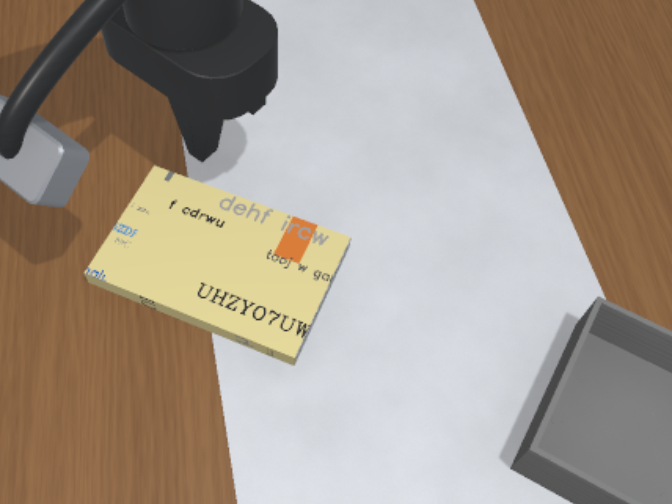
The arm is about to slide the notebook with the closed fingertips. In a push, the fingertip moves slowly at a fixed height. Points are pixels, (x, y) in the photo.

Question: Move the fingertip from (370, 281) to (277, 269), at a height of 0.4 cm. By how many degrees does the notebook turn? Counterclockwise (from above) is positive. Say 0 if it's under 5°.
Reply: 0
